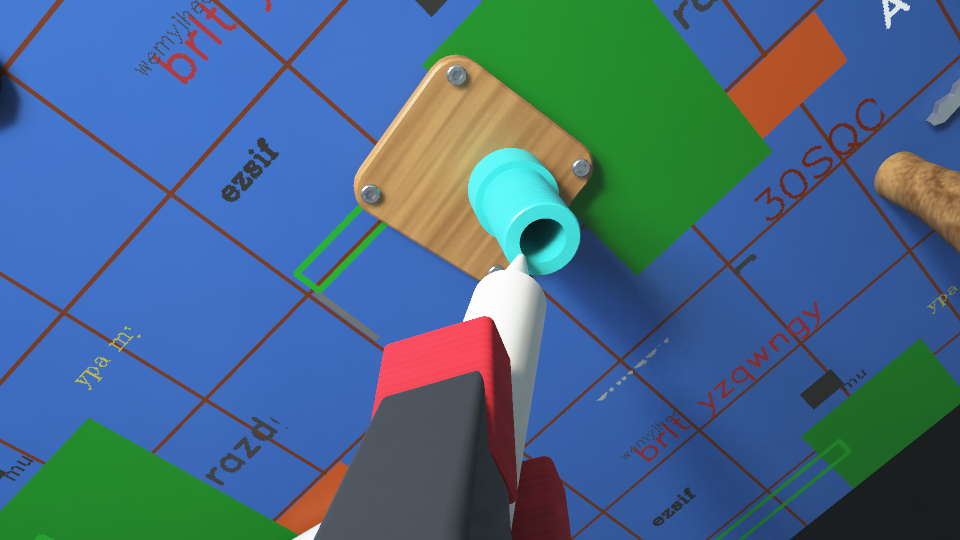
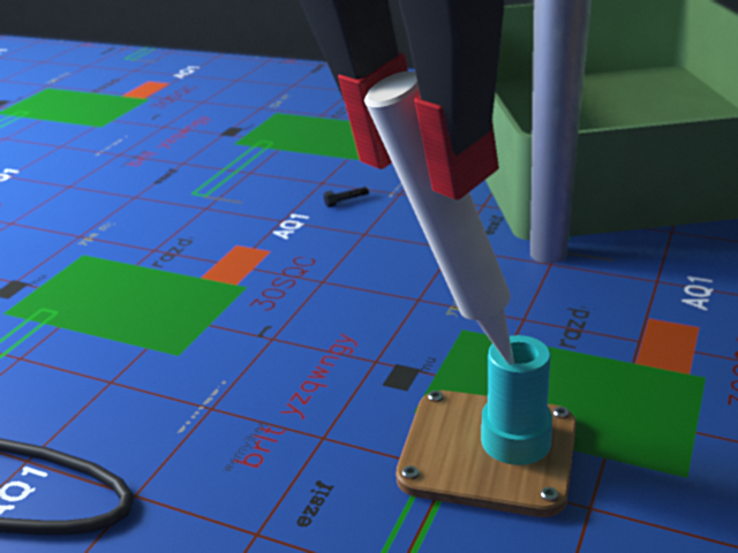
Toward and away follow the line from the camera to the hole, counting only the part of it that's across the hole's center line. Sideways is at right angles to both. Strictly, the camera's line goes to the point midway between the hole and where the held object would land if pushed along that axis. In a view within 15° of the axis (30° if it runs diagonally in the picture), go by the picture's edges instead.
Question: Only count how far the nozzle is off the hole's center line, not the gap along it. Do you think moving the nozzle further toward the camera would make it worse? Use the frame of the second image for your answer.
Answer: Yes

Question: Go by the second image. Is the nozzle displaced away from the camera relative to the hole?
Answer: No

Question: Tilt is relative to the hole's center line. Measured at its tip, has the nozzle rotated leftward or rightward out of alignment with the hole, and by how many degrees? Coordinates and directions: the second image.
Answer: Rightward, 18.2°

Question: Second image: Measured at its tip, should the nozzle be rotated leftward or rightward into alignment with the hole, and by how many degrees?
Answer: Leftward, 18.2°

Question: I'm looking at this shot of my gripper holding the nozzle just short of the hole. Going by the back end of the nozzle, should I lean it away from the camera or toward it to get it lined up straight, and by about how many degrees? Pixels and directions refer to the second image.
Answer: Away from the camera, 7.6°

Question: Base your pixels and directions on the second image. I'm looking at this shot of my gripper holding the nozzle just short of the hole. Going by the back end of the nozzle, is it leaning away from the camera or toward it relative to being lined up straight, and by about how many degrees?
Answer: Toward the camera, 7.6°

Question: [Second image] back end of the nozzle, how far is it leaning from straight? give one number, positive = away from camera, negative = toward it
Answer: -7.6°

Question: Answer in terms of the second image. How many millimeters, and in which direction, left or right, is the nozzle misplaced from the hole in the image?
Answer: 3 mm, left

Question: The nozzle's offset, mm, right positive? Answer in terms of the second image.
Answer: -3 mm
